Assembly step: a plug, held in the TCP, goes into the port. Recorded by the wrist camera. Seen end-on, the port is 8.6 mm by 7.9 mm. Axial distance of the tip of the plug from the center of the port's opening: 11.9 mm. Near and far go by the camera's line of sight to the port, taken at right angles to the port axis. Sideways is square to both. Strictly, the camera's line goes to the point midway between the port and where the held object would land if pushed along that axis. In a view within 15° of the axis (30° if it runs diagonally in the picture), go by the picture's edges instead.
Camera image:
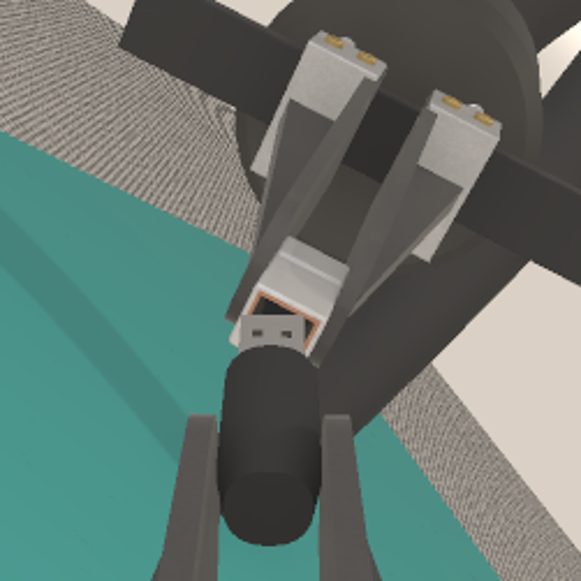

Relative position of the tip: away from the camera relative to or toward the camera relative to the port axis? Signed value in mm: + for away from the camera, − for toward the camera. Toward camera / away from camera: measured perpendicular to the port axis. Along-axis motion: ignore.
-4.5
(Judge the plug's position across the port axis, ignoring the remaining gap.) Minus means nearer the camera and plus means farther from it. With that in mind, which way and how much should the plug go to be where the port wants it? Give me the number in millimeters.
+4.5 mm
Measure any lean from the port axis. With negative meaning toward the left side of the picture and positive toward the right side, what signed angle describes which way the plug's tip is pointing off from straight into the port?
-11.9°
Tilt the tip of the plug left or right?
Right
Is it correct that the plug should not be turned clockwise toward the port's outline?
No
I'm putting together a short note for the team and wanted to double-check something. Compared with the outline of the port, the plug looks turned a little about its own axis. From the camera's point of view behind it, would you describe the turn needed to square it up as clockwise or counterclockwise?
Clockwise
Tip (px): (272, 339)
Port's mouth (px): (276, 331)
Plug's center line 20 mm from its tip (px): (270, 419)
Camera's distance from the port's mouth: 15.1 cm
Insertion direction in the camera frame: [0.21, -0.41, 0.89]
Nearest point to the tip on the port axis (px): (258, 366)
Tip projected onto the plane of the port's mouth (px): (290, 305)
